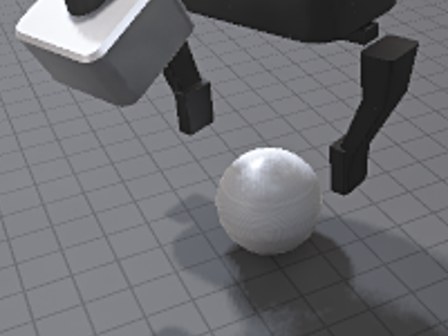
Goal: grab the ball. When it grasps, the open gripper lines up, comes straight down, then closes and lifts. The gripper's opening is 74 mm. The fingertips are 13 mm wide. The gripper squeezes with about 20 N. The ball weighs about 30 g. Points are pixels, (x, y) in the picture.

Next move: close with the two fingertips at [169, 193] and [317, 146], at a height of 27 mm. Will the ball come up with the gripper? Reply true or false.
false
